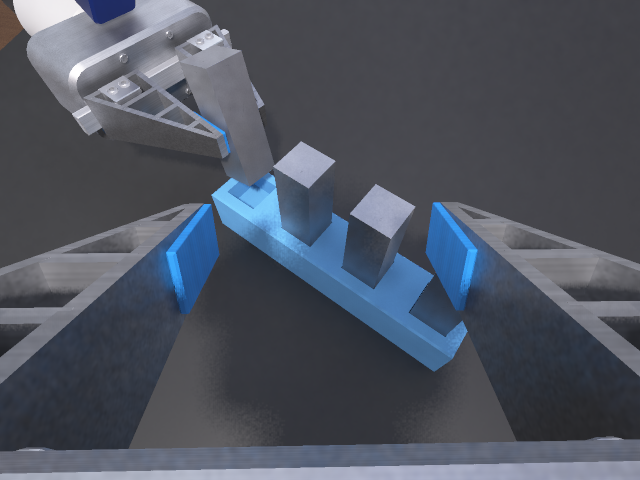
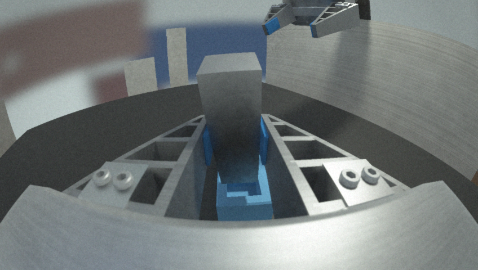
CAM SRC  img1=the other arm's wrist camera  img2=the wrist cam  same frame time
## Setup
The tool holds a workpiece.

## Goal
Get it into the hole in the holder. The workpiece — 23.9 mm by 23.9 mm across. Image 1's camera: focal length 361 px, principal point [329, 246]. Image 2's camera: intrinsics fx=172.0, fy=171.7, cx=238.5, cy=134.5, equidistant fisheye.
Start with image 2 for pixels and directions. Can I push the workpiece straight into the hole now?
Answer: No. Swing the workpiece's tail end 3° to the right and 15° further from the camera, pivoting on its lower end. Roll it 3° anticlockwise, as seen from its tail end. Shift the workpiece 3 mm to the right and 1 mm further from the camera. Then guide it straight in.
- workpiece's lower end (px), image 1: [251, 171]
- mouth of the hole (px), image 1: [252, 189]
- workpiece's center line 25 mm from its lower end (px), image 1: [239, 139]
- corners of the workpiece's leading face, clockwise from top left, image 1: [226, 175], [252, 157], [275, 167], [249, 186]
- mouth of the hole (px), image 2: [242, 183]
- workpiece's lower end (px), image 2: [239, 168]
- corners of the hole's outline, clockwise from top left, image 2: [226, 173], [256, 172], [261, 194], [226, 196]
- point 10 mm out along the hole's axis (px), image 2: [243, 174]
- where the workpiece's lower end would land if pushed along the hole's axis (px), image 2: [239, 184]
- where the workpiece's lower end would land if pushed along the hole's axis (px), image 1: [254, 186]
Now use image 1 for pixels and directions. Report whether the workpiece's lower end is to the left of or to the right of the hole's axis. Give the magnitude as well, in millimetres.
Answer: 2 mm right
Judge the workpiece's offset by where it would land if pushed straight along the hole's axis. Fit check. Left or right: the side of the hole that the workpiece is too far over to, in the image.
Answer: Right
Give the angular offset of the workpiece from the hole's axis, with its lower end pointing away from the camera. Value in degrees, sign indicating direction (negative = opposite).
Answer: -14
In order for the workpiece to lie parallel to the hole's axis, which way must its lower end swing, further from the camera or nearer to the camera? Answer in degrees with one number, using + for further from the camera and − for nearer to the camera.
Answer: 14
